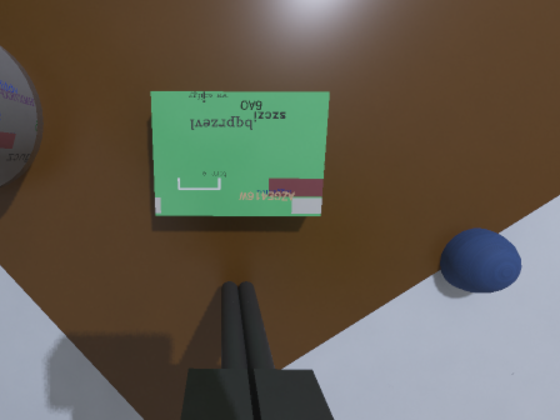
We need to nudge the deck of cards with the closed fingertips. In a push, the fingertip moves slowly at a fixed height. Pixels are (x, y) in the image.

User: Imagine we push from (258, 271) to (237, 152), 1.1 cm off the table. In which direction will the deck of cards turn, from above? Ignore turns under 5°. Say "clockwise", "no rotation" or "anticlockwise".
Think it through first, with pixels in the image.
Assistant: In the image, it goes mostly up.
The center of mass is at (237, 156).
The push's line passes through the center of mass.
Pushing up, through the center of mass, slides it with almost no turn.
Answer: no rotation
